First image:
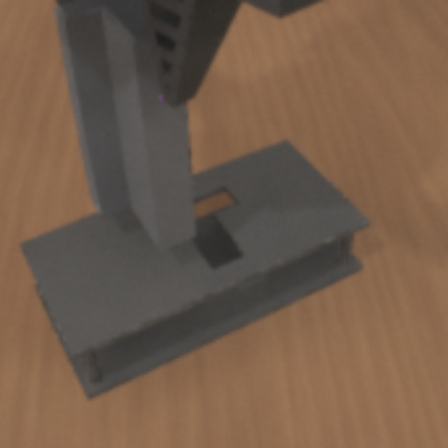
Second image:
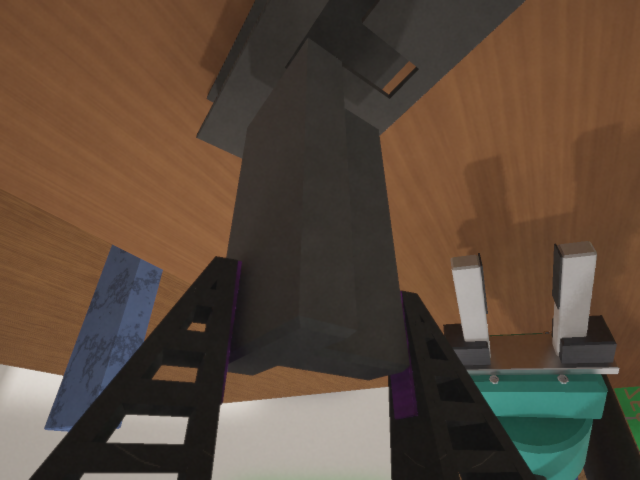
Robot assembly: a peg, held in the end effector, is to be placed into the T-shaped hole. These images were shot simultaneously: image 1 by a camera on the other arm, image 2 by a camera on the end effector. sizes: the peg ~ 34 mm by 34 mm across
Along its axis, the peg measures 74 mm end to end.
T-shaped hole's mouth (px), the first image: (205, 231)
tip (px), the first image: (156, 214)
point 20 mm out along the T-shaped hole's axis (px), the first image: (202, 188)
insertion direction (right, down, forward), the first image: [-0.04, 0.68, 0.73]
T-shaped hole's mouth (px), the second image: (363, 54)
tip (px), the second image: (323, 114)
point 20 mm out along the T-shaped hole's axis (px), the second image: (368, 96)
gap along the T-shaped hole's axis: 13.3 mm
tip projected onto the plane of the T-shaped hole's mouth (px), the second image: (323, 87)
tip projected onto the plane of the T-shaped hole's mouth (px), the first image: (160, 242)
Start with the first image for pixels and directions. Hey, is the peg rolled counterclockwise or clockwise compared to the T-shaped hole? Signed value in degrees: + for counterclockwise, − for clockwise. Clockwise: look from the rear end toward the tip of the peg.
0
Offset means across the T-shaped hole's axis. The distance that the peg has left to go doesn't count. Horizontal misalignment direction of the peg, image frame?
left
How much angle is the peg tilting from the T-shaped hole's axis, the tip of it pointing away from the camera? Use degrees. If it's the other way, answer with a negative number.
0
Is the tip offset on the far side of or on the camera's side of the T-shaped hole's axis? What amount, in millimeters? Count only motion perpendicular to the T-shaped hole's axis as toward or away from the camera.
2.8 mm to the camera's side
